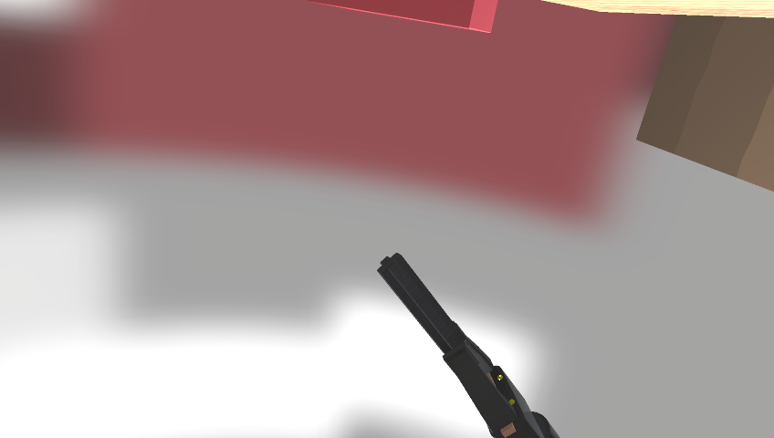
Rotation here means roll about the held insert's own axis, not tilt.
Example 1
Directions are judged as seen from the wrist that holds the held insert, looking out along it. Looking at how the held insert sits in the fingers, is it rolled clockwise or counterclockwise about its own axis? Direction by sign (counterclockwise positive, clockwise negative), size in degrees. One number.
-19
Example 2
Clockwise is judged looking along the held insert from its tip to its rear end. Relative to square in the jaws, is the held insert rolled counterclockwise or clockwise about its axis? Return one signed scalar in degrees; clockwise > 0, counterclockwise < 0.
-19
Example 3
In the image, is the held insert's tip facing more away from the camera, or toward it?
Toward
